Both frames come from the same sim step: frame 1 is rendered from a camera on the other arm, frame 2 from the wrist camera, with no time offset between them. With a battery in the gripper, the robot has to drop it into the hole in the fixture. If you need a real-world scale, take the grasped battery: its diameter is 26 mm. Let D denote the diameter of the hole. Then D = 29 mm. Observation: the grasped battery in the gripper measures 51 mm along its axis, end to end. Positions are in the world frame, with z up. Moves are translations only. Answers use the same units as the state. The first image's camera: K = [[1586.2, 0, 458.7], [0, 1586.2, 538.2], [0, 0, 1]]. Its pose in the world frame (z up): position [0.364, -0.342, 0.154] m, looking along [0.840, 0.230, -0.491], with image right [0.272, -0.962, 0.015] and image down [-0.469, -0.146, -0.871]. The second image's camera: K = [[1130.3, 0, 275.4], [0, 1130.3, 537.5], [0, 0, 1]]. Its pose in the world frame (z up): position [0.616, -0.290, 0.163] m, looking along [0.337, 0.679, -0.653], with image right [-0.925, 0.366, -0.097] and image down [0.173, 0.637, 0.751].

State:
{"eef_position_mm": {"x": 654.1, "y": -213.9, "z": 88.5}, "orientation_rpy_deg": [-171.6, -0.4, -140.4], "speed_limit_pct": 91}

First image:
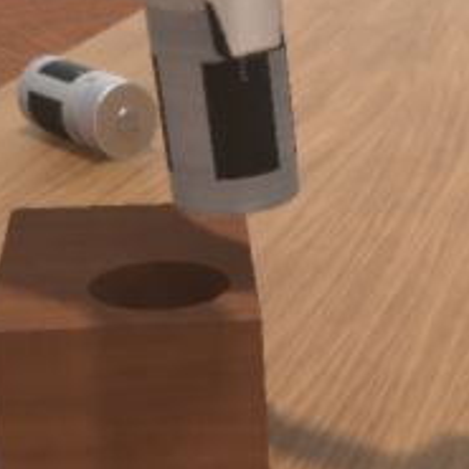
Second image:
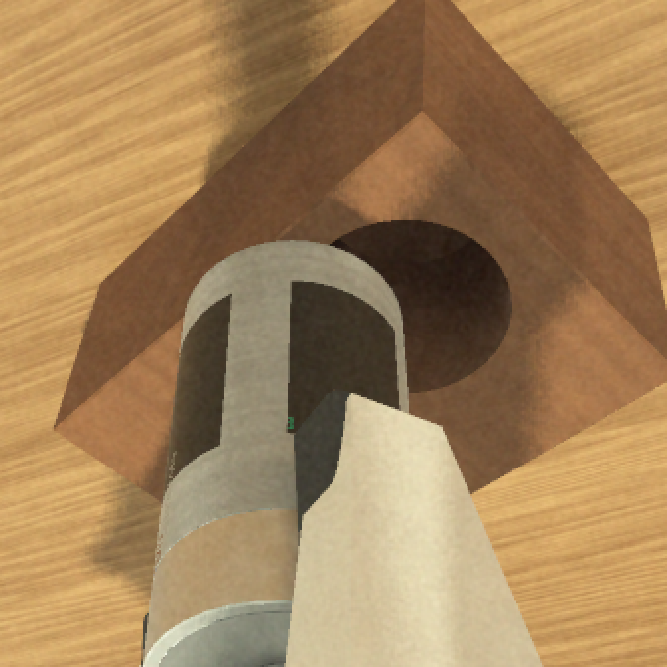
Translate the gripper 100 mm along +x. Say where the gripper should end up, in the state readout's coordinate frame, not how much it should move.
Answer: {"x": 754.1, "y": -213.9, "z": 88.5}
